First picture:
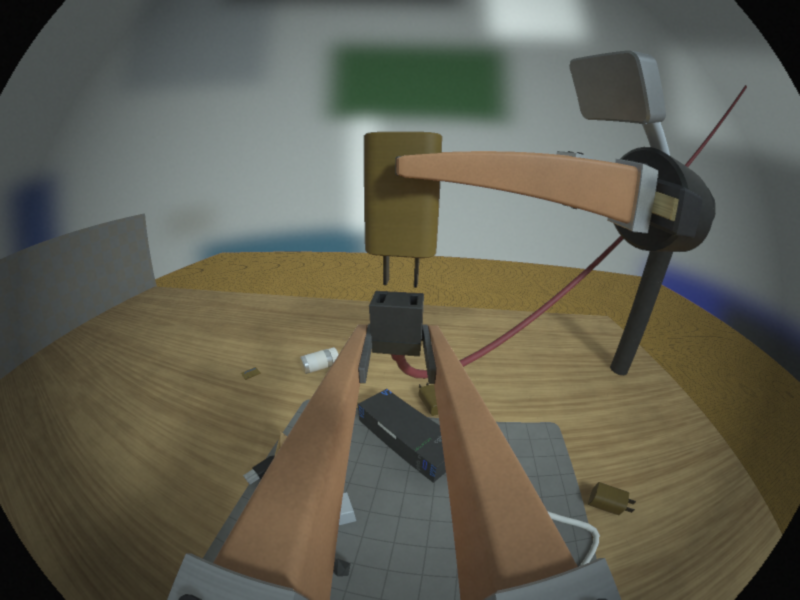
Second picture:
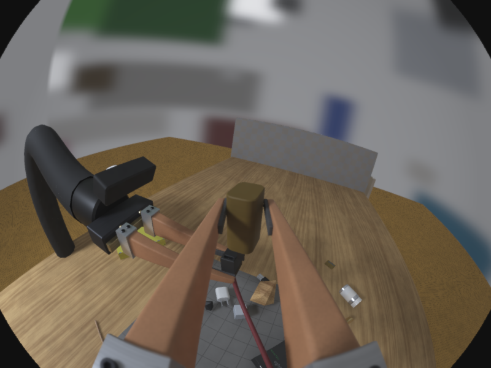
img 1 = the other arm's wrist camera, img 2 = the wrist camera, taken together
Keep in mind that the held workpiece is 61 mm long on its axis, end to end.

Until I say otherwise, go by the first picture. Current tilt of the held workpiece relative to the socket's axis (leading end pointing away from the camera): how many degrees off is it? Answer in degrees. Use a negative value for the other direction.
-1

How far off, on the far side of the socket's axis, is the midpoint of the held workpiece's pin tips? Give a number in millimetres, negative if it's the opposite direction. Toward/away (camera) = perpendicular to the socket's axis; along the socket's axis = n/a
11

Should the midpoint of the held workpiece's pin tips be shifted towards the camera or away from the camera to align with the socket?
Towards

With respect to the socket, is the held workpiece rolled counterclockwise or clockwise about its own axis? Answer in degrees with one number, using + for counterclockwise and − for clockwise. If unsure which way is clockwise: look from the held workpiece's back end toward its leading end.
-1

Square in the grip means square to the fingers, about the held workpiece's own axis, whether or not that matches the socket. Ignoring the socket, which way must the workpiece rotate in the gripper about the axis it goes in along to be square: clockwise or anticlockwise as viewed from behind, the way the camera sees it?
anticlockwise

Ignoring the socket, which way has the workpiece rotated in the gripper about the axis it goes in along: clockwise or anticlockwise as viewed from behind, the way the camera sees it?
clockwise

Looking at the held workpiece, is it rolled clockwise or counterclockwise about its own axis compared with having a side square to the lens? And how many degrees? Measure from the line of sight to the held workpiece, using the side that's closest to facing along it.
Clockwise, 8 degrees

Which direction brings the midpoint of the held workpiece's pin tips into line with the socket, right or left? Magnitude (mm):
Left, 2 mm

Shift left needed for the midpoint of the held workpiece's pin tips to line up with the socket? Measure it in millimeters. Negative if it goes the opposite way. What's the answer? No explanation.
2
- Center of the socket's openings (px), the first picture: (397, 298)
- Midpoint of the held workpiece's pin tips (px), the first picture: (401, 283)
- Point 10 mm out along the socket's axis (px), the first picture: (397, 275)
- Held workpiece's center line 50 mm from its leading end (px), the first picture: (403, 162)
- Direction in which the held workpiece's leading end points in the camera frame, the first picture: [-0.02, 0.89, 0.46]
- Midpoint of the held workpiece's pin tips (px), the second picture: (243, 254)
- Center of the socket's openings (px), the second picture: (231, 252)
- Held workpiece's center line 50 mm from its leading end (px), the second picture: (245, 204)
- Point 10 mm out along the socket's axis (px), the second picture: (231, 244)
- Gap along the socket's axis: 1 mm
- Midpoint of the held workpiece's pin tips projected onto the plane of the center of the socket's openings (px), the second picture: (243, 255)
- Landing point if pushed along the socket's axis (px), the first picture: (401, 286)

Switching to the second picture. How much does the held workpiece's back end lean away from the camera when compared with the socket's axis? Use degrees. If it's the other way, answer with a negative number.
-2

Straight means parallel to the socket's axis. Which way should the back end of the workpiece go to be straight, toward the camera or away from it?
Away from the camera, by 2°.

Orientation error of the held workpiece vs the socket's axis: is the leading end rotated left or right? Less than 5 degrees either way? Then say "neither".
neither

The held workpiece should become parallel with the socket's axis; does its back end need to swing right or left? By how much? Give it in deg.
Left, 1 degree
